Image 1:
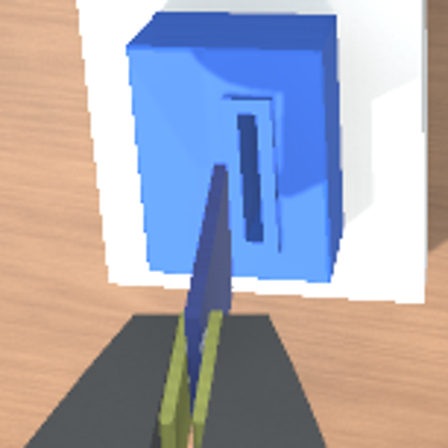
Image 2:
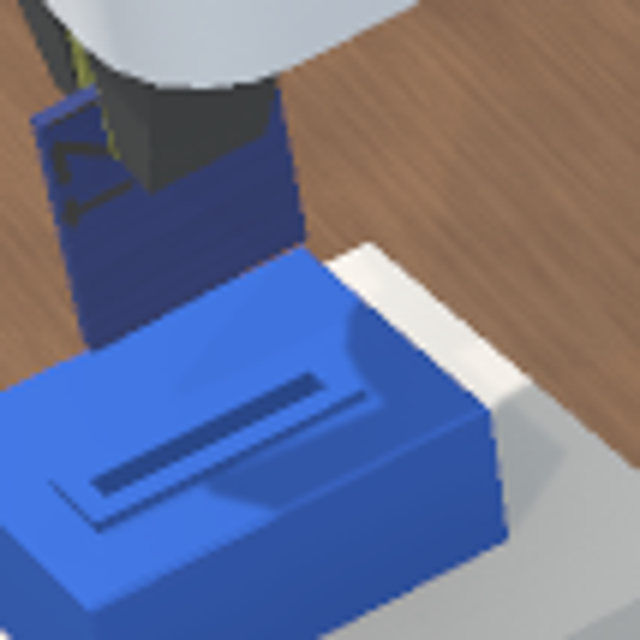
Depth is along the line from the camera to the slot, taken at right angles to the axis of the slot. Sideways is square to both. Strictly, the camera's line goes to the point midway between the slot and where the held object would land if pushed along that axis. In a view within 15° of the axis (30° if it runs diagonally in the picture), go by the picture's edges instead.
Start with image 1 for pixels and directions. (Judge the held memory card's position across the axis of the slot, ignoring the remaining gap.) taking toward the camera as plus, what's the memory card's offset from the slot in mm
+1.1 mm
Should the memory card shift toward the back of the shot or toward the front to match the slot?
Toward the back
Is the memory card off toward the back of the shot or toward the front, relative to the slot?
Toward the front
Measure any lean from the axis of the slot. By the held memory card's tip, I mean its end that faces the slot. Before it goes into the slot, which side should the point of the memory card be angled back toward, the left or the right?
It should be angled back toward the right.
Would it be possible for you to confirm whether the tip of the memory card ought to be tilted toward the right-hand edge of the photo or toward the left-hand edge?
It ought to be tilted toward the right-hand edge.
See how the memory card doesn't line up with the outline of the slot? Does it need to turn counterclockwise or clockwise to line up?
counterclockwise
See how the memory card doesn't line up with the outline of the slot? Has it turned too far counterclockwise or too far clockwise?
clockwise
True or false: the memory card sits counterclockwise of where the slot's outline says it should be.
False.
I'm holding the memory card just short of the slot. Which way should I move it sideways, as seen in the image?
Right.
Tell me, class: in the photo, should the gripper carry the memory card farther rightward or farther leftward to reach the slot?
It should carry it farther rightward.
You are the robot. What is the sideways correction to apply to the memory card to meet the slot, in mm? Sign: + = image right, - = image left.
+0.8 mm
